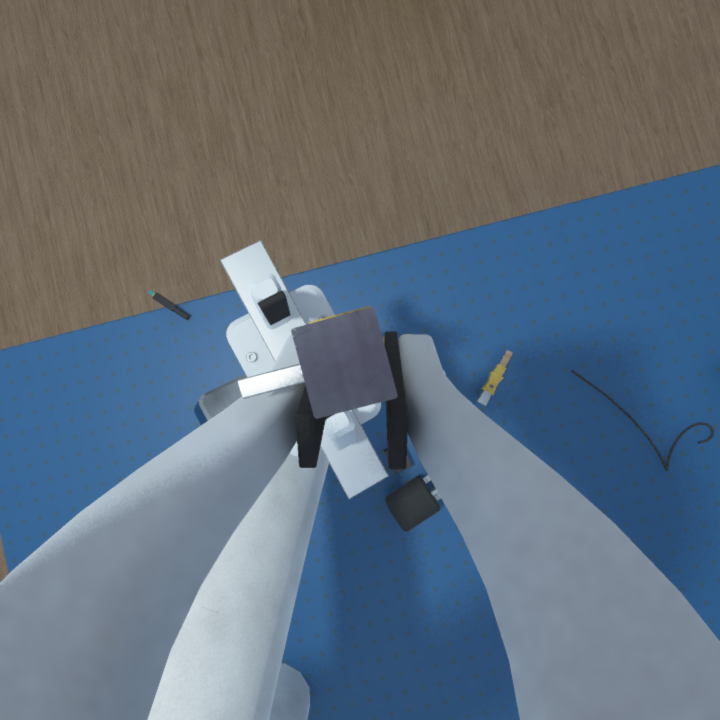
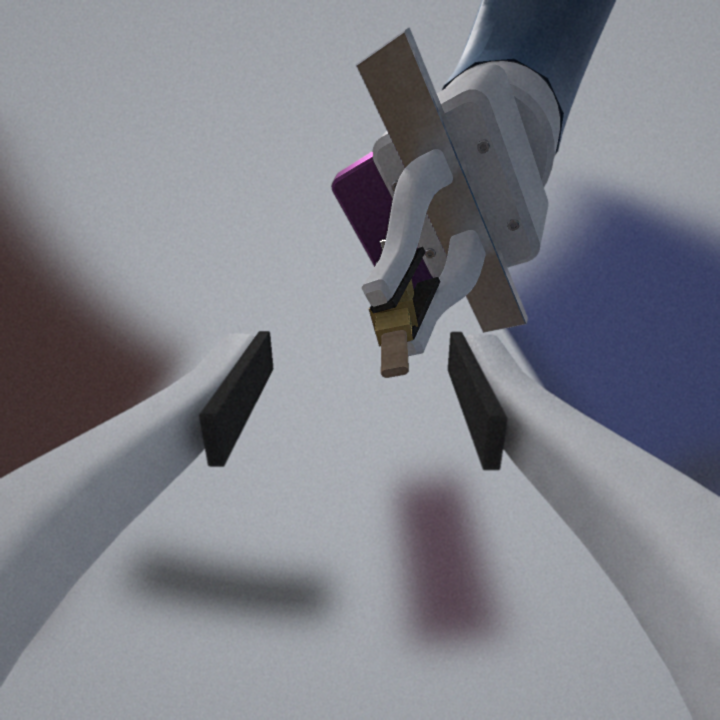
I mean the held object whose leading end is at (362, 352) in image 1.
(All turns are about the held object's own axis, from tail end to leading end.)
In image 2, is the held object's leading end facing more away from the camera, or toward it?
toward

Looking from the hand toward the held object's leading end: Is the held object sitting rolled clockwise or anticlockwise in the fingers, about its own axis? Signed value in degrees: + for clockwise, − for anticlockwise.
-15

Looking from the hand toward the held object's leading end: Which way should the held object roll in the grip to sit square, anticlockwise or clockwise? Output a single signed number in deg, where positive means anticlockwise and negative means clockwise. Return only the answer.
-15

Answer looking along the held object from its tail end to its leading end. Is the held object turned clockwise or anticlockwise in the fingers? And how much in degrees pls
anticlockwise, 15 deg

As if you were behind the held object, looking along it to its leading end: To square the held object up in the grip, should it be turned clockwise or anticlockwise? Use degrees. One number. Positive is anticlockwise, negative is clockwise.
-15
